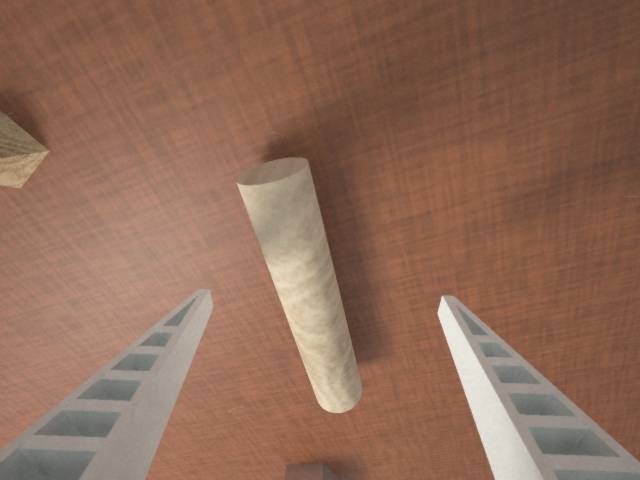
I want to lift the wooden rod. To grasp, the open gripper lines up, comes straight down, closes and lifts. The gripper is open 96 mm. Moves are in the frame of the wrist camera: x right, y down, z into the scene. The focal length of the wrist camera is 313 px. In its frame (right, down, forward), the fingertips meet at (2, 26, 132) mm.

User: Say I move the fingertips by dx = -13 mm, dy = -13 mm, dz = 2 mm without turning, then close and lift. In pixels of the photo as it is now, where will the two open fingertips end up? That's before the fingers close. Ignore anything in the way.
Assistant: (183, 266) and (407, 272)

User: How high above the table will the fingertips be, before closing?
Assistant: 28 mm

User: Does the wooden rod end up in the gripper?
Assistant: No.
